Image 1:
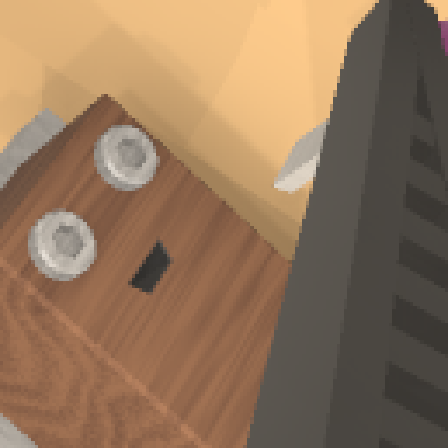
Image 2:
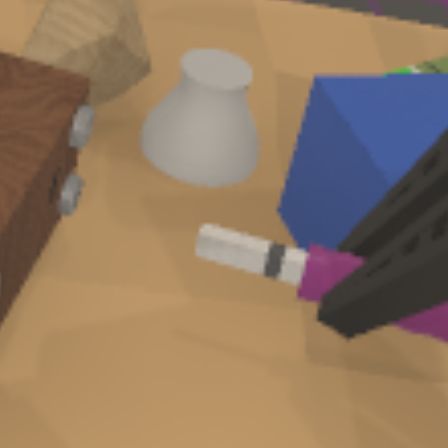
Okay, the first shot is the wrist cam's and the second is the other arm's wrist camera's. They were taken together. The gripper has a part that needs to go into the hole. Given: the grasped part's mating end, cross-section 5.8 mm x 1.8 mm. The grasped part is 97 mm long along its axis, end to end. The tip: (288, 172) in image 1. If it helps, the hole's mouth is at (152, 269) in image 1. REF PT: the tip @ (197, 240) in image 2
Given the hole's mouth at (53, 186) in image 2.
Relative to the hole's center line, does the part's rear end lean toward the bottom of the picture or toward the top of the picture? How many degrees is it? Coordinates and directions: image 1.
up, 0.1°
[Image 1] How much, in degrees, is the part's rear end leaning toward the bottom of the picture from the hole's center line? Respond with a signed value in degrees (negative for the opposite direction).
-0.1
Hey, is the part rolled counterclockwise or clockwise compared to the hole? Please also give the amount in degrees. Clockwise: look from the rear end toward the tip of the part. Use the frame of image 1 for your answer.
counterclockwise, 4.1°
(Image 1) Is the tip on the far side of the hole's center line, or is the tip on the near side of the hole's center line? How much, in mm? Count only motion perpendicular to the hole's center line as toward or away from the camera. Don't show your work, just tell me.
far side, 1.2 mm
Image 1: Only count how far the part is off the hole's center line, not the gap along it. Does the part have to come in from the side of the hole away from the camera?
Yes
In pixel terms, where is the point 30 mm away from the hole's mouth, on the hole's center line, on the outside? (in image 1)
(326, 148)
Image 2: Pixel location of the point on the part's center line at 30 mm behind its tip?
(393, 297)
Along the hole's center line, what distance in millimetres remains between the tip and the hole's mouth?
22.9 mm
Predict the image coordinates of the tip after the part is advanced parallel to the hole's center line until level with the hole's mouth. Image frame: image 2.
(52, 194)
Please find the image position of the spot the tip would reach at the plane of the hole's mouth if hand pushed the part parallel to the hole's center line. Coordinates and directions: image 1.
(159, 261)
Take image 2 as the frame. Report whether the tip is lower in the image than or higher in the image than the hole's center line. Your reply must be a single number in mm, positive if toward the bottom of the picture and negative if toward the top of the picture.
1.1
